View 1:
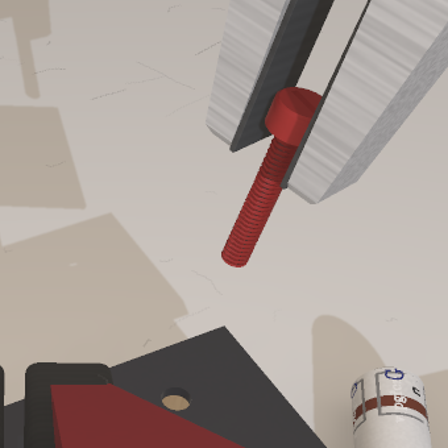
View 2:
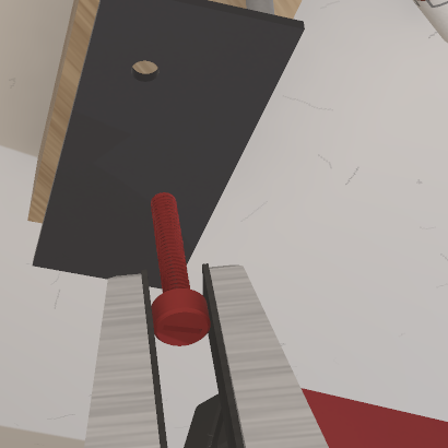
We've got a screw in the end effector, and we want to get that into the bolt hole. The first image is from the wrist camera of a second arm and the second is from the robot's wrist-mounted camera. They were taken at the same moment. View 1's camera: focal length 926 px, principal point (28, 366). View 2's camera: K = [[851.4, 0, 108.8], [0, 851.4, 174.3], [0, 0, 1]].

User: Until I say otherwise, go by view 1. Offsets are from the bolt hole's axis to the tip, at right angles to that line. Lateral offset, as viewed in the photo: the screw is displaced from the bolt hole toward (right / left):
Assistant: Right
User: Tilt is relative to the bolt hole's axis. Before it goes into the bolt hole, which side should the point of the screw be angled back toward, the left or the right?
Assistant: It should be angled back toward the right.
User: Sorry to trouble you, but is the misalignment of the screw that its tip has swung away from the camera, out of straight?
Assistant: No
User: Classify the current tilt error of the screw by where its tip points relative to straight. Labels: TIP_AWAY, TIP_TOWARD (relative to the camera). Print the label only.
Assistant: TIP_TOWARD
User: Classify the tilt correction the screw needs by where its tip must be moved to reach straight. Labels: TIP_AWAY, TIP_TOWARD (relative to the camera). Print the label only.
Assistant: TIP_AWAY
